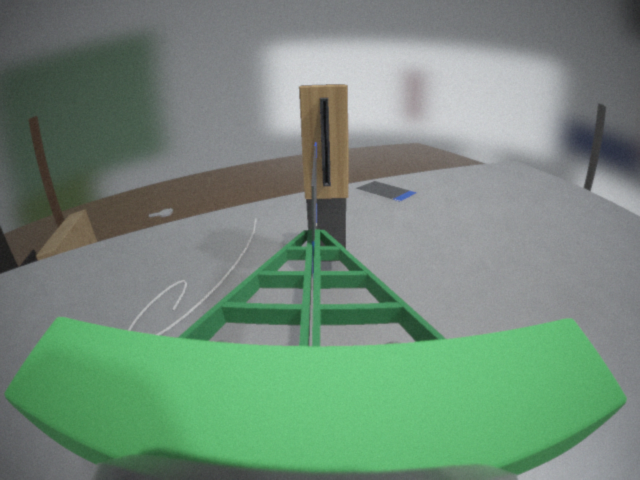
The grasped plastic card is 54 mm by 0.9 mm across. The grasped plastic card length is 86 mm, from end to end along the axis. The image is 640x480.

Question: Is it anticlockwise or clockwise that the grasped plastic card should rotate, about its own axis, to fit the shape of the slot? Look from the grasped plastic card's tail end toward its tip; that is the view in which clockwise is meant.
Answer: anticlockwise
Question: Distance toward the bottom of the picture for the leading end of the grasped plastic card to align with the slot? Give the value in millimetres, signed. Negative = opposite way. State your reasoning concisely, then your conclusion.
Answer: Tip at (315, 182), slot at (325, 143)
Gap along the axis ≈ 1.3 mm
Pushed straight in, it lands at (315, 182)
Its miss has a component of 38.7 px toward the bottom of the picture
Scale that way ≈ 1.49 px/mm
Offset = 38.7 / 1.49 = 26.0 mm
Answer: -26.0
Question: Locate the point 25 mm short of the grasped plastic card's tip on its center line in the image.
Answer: (315, 196)
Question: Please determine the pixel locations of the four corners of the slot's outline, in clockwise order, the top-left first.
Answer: (323, 102), (325, 102), (327, 182), (325, 182)
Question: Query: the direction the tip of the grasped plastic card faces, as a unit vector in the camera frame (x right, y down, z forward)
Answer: [0.00, -0.49, 0.87]
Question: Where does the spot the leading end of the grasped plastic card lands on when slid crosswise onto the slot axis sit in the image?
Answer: (325, 143)
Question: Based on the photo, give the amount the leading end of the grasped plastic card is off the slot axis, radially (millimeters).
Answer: 26.8
